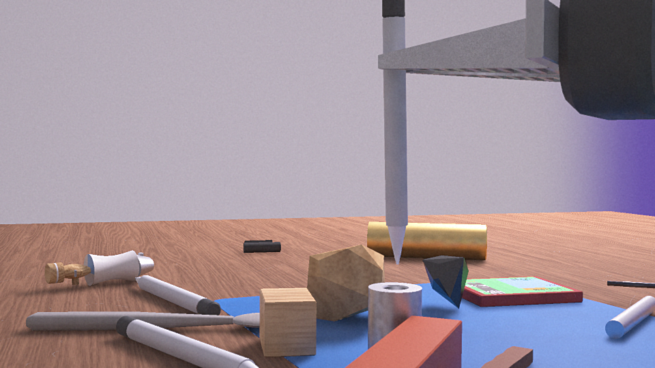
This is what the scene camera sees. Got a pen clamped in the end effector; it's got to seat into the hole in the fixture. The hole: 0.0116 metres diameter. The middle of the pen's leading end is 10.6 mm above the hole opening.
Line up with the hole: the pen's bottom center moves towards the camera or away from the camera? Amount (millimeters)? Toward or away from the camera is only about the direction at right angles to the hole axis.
Unclear from this view: somewhere between 9.0 mm towards and 2.0 mm away. A closer look or another angle would help.
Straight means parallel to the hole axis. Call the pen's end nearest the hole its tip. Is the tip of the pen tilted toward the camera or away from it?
away
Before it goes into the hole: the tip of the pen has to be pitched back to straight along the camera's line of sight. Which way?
Toward the lens
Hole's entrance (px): (395, 287)
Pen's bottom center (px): (397, 264)
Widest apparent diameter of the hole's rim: 25 px
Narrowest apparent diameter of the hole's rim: 5 px
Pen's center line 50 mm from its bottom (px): (395, 158)
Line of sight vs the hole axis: 79°
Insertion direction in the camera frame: [-0.01, 1.00, 0.04]
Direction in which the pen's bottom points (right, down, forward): [0.02, 1.00, 0.09]
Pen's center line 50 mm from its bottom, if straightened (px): (398, 158)
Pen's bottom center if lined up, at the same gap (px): (395, 264)
